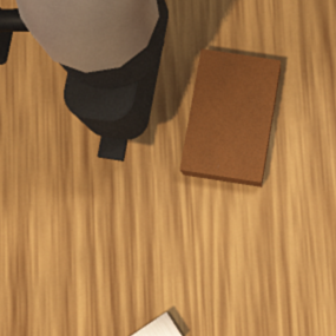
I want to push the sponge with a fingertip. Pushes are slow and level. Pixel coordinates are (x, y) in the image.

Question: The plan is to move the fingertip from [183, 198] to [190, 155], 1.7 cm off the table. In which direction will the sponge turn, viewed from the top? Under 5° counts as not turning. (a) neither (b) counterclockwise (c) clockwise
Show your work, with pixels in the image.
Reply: In the image, it goes mostly up.
The center of mass is at [231, 118].
The push's line passes left of the center of mass.
Pushing up, left of the center of mass, turns it clockwise.
Answer: c
